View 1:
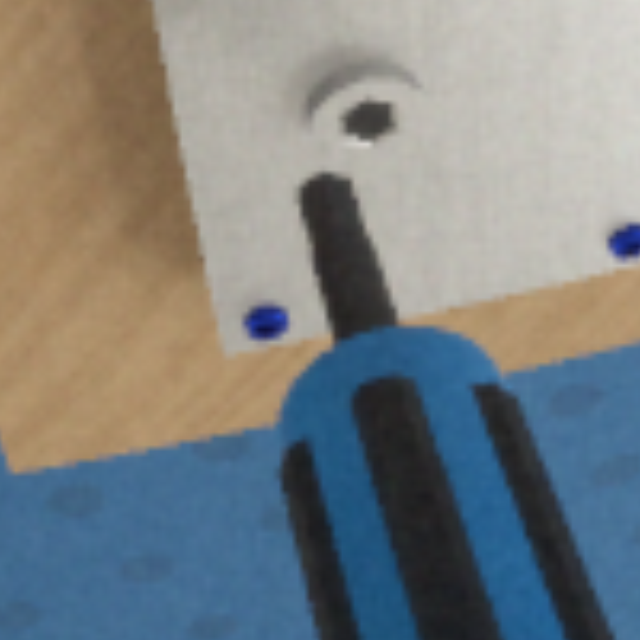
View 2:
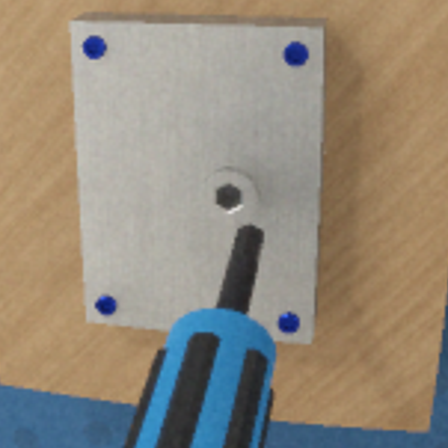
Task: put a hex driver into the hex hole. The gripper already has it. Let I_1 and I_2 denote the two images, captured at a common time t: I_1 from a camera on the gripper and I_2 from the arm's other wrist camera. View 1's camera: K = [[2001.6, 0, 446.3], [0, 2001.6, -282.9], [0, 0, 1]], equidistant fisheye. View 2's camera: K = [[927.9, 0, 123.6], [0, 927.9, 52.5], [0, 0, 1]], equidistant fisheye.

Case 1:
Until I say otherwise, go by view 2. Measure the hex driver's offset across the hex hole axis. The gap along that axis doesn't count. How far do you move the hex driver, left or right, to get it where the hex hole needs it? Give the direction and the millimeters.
7.2 mm left
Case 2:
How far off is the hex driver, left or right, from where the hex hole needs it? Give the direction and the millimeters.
7.2 mm right
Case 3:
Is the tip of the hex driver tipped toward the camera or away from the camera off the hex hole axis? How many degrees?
12.2° toward
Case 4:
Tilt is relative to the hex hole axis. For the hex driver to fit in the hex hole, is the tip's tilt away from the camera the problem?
No
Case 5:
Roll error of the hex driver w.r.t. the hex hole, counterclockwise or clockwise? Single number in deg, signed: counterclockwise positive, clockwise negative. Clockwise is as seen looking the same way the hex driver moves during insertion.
0.0
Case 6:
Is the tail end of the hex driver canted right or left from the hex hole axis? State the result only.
right
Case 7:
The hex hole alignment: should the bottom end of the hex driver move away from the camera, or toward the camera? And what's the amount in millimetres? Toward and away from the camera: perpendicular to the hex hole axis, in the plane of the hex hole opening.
0.6 mm toward
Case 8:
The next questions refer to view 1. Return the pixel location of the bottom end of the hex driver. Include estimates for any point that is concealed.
(324, 193)
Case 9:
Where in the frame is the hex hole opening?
(369, 123)
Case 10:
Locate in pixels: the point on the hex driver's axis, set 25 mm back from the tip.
(373, 354)
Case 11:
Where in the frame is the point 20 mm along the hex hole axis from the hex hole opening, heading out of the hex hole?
(414, 271)
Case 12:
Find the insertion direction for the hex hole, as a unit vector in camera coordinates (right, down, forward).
[-0.24, -0.56, 0.79]
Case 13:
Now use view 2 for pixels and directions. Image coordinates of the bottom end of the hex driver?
(250, 234)
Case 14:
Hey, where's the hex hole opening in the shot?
(228, 198)
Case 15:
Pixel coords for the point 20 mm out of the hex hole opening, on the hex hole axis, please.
(210, 237)
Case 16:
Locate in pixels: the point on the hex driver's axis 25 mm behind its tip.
(229, 317)
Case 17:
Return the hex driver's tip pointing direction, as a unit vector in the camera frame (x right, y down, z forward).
[0.26, -0.45, 0.85]
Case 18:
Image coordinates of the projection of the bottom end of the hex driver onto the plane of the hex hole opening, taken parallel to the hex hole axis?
(258, 213)
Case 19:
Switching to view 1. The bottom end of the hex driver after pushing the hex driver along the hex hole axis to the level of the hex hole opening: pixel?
(303, 116)
